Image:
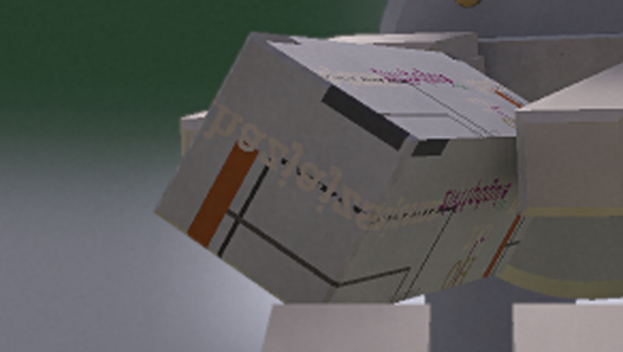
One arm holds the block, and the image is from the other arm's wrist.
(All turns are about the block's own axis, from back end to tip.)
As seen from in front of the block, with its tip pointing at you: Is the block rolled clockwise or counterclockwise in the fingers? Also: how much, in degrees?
clockwise, 32 deg
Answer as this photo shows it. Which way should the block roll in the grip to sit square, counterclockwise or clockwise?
counterclockwise
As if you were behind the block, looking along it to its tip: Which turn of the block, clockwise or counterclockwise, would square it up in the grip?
clockwise
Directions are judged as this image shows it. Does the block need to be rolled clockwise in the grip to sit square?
no
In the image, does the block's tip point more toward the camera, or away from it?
toward
